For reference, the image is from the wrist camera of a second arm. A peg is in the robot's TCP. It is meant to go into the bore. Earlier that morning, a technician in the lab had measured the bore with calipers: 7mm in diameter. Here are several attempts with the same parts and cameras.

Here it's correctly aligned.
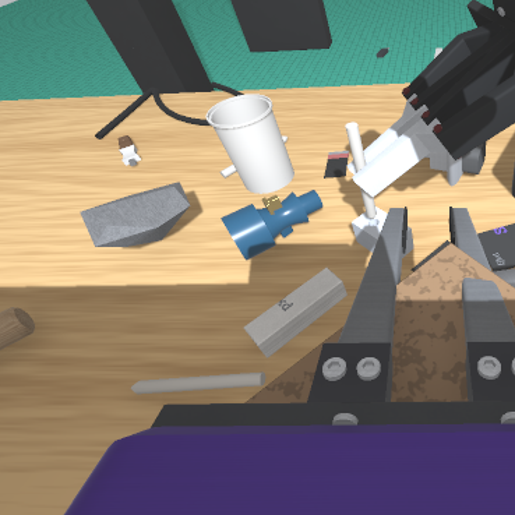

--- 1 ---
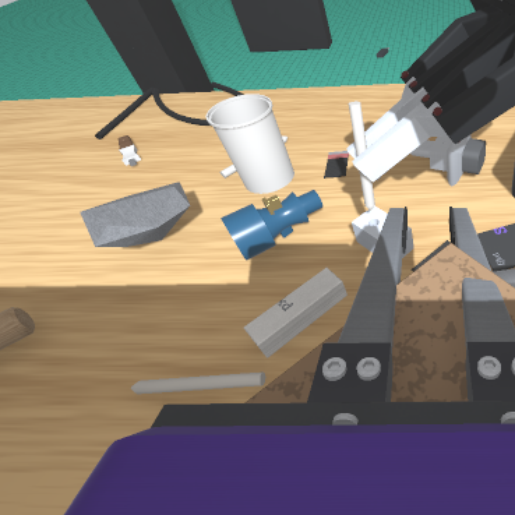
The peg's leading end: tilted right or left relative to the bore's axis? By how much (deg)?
Left, 3 degrees
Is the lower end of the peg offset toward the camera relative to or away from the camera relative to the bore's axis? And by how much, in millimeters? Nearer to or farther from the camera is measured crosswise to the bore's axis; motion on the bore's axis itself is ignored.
Away, 1.4 mm
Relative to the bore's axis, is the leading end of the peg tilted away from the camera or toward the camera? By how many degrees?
Toward, 10 degrees
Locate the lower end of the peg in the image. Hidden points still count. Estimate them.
(370, 209)
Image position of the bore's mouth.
(373, 222)
